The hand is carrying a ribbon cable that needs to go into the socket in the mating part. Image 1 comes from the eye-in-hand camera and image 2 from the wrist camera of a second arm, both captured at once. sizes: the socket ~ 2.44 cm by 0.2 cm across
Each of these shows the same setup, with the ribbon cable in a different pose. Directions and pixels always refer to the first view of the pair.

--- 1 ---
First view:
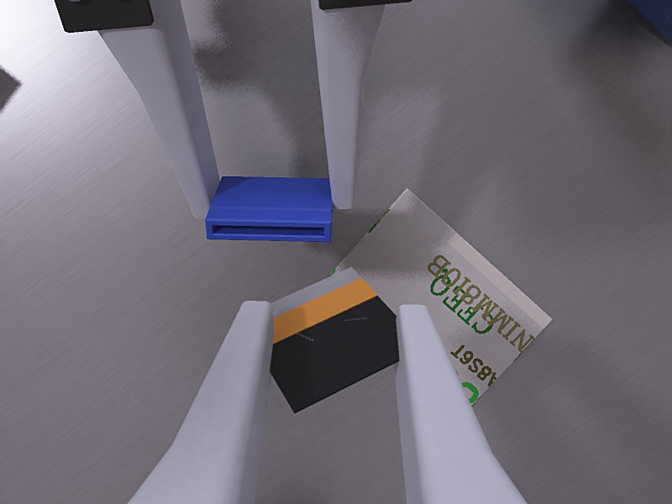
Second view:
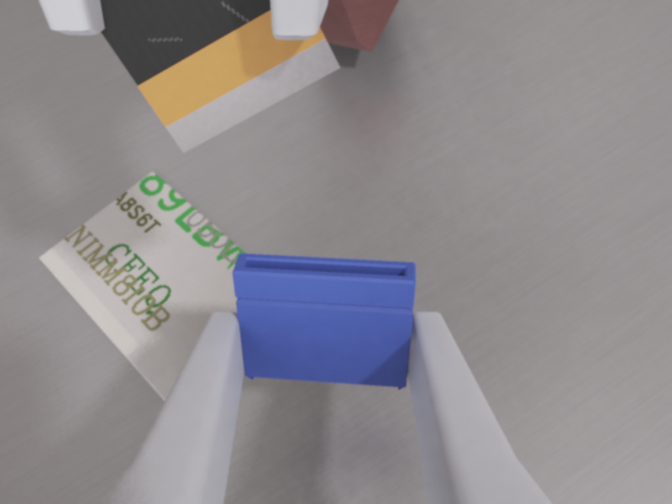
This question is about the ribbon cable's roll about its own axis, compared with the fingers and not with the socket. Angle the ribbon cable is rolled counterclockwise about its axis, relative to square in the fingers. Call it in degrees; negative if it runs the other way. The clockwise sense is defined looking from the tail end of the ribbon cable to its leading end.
+12
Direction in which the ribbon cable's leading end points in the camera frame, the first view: [-0.43, -0.47, 0.77]

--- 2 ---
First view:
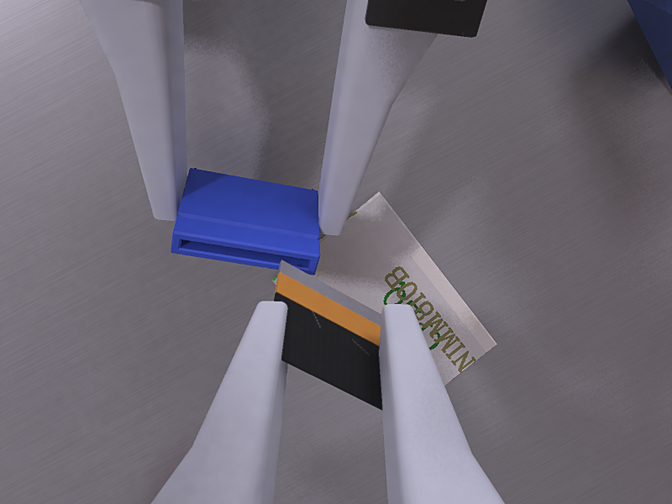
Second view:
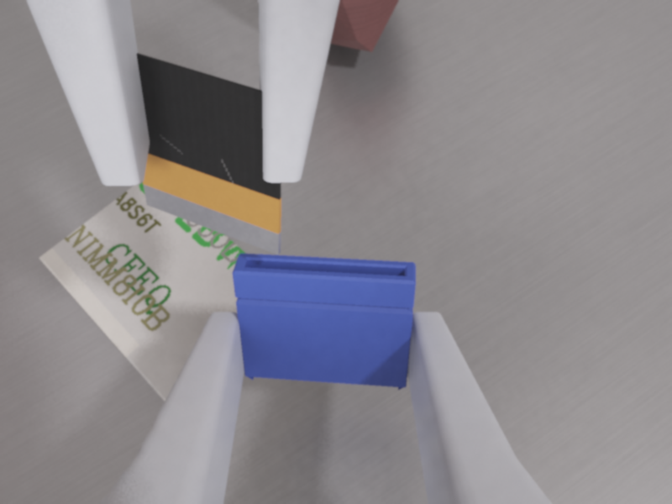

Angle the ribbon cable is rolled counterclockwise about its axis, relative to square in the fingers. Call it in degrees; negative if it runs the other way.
-32
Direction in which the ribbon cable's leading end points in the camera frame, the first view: [0.03, -0.51, 0.86]

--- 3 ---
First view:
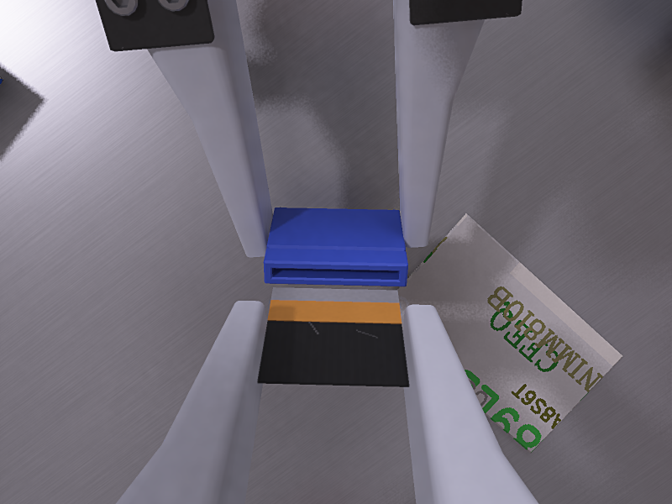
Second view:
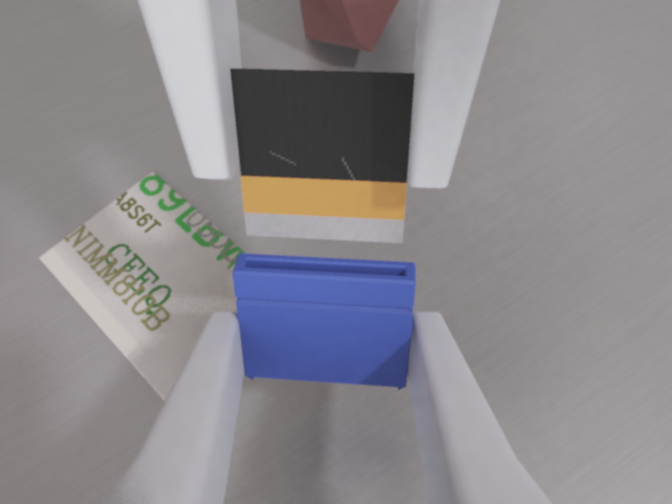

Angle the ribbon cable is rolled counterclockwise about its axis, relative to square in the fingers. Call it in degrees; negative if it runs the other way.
0
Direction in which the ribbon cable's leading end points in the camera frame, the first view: [0.03, -0.51, 0.86]

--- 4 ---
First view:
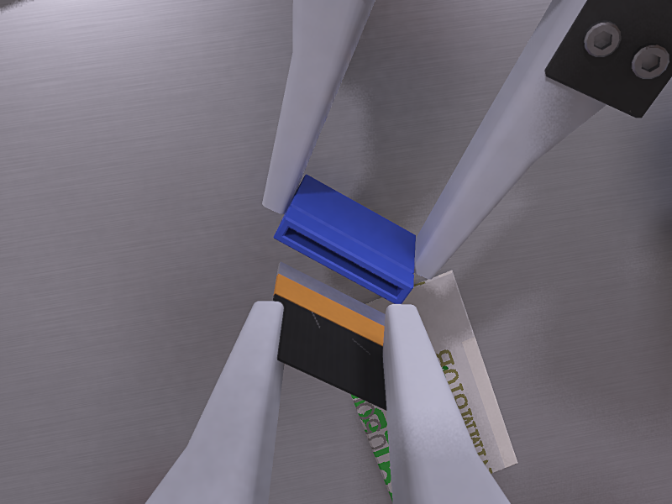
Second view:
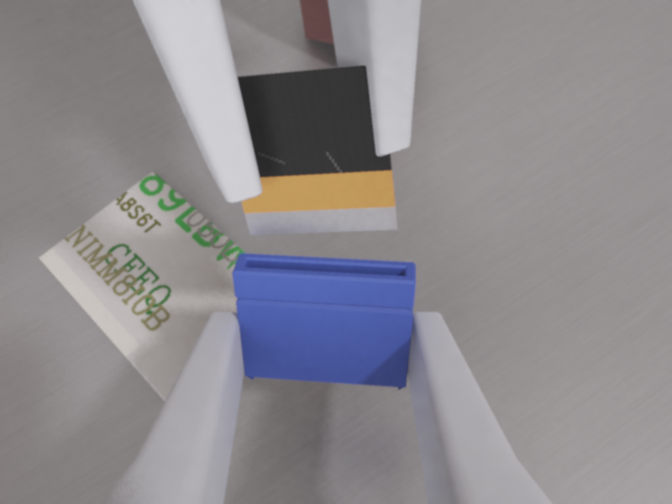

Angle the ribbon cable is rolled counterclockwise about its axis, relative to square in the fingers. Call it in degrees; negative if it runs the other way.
-30
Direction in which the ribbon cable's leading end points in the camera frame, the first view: [0.03, -0.51, 0.86]
